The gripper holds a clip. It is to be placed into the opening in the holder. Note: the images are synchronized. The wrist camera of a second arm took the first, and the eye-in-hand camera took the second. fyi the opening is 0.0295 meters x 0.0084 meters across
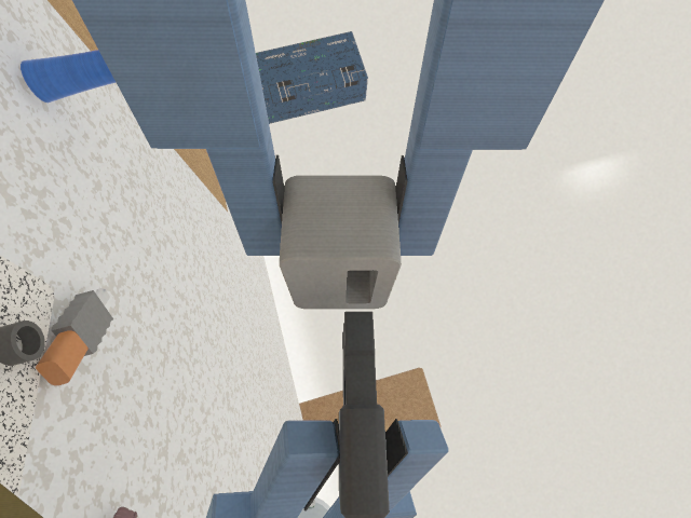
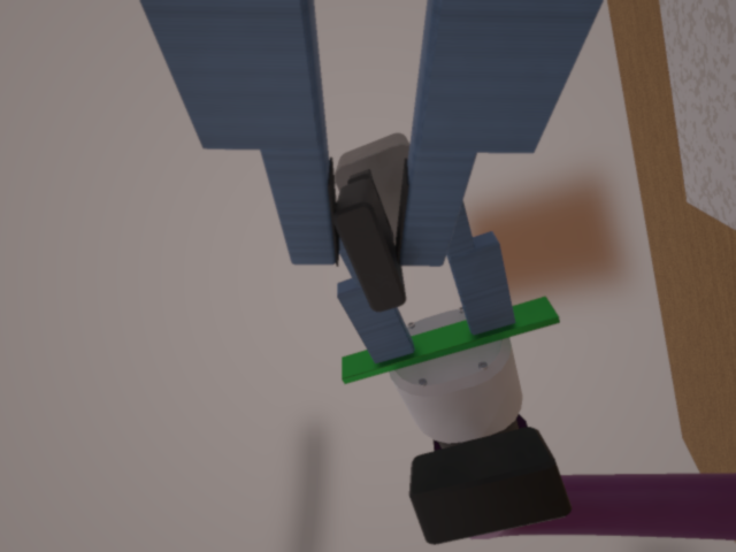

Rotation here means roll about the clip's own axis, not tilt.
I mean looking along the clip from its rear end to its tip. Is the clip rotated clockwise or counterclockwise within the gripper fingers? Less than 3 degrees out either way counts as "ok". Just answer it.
Counterclockwise
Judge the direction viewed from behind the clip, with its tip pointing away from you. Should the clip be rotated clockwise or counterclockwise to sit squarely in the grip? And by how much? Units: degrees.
21 degrees clockwise
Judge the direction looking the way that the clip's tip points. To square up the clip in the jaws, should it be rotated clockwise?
Yes
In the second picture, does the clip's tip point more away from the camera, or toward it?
Away
